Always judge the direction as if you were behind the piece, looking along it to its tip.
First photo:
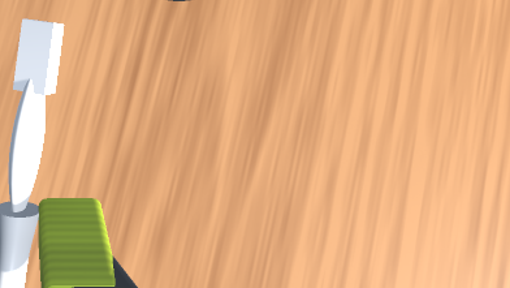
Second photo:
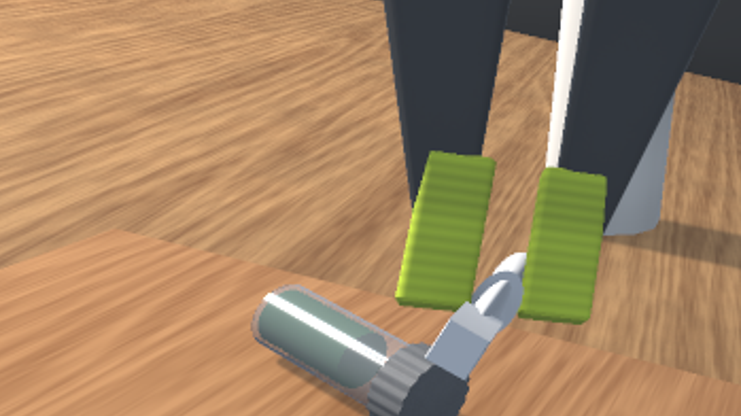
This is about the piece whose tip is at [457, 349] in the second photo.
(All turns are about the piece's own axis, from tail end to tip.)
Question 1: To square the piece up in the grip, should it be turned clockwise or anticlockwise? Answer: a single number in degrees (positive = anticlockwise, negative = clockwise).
-22.3

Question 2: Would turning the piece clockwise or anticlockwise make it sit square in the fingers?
Clockwise
